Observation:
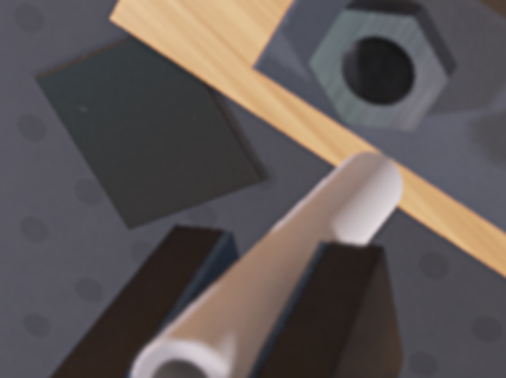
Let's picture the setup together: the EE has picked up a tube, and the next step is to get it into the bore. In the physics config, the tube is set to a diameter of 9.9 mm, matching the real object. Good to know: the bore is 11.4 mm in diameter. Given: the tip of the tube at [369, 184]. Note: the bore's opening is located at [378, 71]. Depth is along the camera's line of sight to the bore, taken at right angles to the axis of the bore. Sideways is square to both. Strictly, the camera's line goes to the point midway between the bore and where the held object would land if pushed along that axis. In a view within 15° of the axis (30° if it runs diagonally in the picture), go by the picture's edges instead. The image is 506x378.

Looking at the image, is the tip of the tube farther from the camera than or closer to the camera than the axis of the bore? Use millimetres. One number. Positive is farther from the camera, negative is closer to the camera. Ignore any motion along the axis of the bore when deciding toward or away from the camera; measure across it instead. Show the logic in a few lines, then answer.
Tip at [369, 184], bore at [378, 71]
Gap along the axis ≈ 3.6 mm
Pushed straight in, it lands at [378, 170]
Its miss has a component of 82.2 px farther from the camera
Scale that way ≈ 5.78 px/mm
Offset = 82.2 / 5.78 = 14.2 mm
Answer: +14.2

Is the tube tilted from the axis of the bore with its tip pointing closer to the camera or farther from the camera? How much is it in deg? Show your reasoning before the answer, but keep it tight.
If it were straight, the tube would be seen about 38° from end-on
It's seen about 28° from end-on
Its tail end leans 38 - 28 = 10° closer to the camera, so its tip points farther from the camera
Answer: farther, 10 deg

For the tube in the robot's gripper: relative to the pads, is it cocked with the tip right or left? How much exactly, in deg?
left, 4 deg

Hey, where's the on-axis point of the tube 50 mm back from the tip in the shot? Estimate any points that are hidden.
[196, 372]

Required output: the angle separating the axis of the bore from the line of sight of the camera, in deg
33 deg
